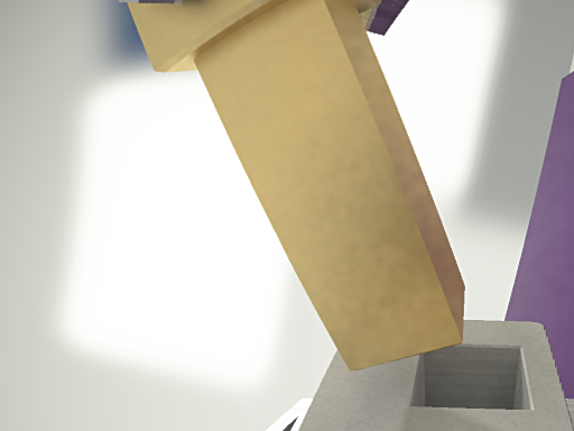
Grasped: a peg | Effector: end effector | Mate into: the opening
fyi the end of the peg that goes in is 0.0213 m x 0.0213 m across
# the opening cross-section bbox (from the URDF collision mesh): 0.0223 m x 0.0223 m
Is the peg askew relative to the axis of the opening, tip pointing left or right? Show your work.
Tip at (412, 328)
50 mm back along its center line: (302, 78)
If it were straight, that would be at (404, 53)
The difference has a component of 101.3 px left
At about 6.21 px/mm, that's 101.3 / 6.21 = 16.3 mm
Its tail end leans asin(16.3 / 50) = 19° that way, so its tip points right
Answer: Right

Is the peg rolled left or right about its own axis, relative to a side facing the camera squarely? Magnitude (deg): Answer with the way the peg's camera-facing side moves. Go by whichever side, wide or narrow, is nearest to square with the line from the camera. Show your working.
Across its tip, its midline runs from (366, 340) to (461, 314)
Square to the camera, that would run from (365, 349) to (459, 307)
So it's rolled about 19° left
Answer: Left, 19°

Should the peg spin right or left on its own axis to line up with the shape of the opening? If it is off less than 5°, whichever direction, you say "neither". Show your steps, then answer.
Across its tip, its midline runs from (366, 340) to (461, 314)
Matched to the opening, that would run from (366, 341) to (461, 314)
So it's rolled about 1° left
Answer: neither

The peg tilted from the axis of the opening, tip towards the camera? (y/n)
No

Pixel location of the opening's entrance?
(472, 372)

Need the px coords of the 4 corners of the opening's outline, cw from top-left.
(423, 343), (520, 346), (531, 408), (412, 404)

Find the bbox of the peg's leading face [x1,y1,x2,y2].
[355, 290, 463, 370]

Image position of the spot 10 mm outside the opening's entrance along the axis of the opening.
(473, 330)

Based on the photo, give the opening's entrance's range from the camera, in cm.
8.8 cm

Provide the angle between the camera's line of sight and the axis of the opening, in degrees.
56°

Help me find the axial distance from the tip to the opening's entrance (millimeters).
10.6 mm

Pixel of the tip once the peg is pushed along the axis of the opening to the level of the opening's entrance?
(414, 373)
